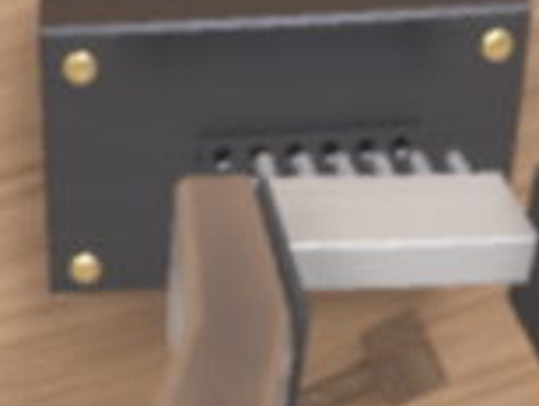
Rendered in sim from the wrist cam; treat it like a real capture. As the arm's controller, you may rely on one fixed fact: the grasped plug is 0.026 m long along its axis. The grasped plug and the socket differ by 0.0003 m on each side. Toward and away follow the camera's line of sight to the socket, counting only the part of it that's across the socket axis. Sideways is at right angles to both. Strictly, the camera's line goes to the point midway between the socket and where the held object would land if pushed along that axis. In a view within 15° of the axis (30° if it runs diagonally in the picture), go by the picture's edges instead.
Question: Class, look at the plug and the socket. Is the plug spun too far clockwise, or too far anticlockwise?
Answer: clockwise

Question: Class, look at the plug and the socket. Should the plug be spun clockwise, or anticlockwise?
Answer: anticlockwise

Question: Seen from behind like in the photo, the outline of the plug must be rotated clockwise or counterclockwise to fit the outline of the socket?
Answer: counterclockwise

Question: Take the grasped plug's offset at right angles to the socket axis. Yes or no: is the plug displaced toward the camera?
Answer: Yes

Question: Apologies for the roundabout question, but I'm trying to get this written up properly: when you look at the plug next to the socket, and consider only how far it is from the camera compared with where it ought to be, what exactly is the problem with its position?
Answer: It's too close to the camera

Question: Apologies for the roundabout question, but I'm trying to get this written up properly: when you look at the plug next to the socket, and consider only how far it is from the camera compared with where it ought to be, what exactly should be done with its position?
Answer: Move it farther from the camera

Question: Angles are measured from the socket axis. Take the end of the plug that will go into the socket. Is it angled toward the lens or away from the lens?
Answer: Away from the lens

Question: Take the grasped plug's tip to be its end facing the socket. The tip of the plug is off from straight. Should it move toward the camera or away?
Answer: toward

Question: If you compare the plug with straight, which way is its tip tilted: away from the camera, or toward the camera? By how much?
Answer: Away from the camera, 2 degrees

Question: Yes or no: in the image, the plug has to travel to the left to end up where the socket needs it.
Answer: Yes

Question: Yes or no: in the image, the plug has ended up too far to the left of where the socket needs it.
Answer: No

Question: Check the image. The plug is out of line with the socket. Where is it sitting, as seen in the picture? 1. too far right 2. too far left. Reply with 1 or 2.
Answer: 1
